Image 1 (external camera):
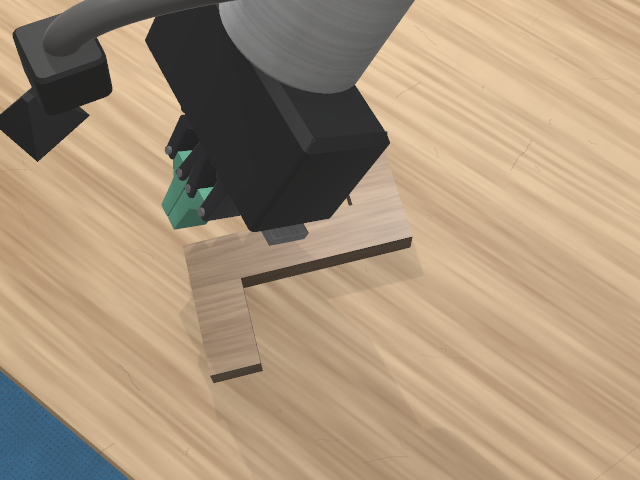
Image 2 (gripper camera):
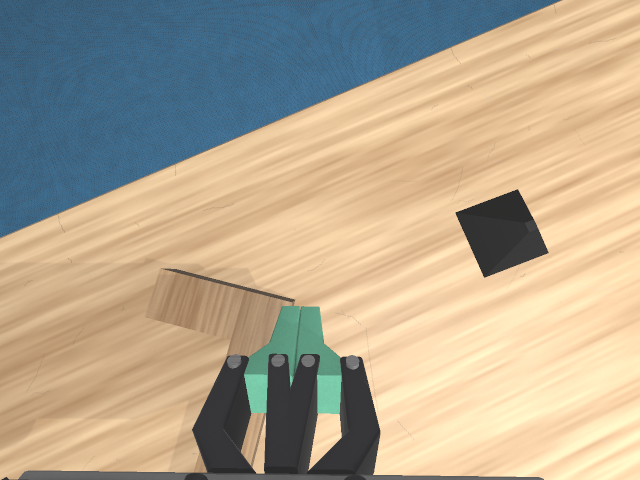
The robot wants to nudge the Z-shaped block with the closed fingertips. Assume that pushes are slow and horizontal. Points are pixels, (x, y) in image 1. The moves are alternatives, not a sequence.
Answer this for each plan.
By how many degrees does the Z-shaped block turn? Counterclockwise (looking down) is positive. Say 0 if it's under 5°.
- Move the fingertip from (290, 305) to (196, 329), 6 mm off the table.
-14
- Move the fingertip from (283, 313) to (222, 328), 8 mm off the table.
-9
